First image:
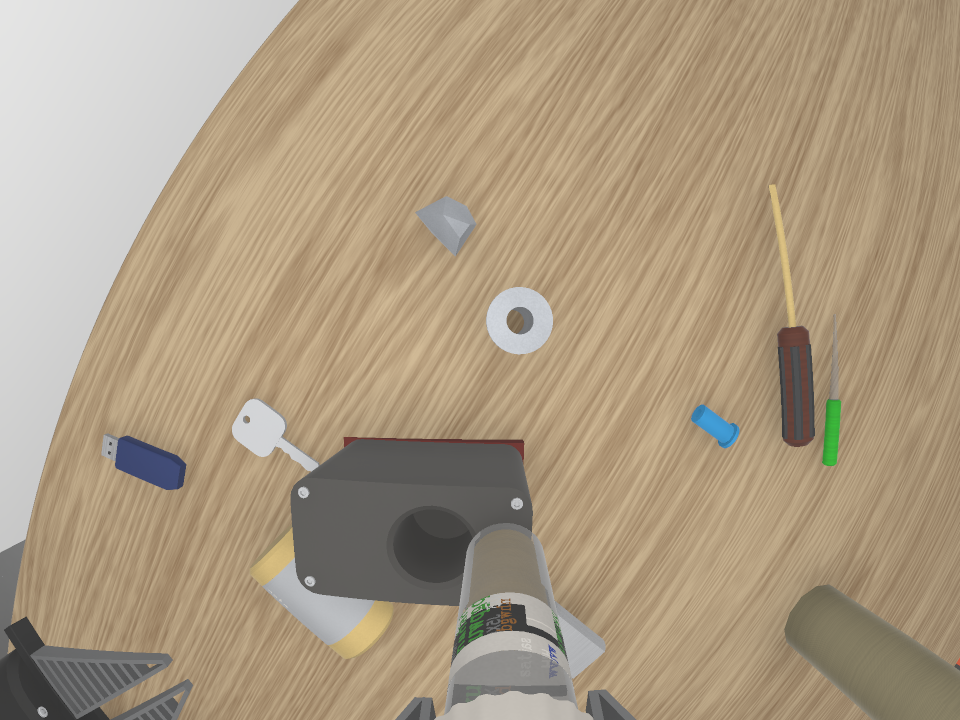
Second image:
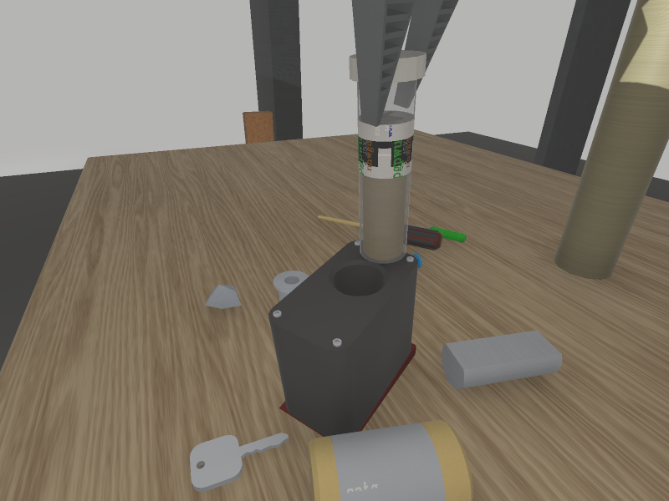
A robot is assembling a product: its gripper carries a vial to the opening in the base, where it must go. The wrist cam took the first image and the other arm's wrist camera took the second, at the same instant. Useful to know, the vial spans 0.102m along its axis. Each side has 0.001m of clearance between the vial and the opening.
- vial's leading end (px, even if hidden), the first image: (505, 557)
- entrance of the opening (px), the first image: (432, 549)
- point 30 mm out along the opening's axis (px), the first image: (420, 588)
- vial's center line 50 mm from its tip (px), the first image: (508, 636)
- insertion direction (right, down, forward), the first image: [0.03, -0.04, 1.00]
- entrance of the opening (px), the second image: (358, 276)
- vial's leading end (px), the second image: (382, 251)
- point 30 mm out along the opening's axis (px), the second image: (357, 228)
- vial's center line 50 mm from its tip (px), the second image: (384, 169)
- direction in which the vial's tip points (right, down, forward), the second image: [0.05, 0.84, 0.55]
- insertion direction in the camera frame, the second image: [0.05, 0.84, 0.55]
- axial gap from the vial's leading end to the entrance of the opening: 2.3 mm
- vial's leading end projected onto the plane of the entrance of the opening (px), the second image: (382, 255)
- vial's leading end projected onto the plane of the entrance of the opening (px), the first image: (505, 555)

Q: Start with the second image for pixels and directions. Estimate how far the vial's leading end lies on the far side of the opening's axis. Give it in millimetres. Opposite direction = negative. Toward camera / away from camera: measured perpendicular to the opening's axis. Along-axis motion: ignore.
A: 21.1
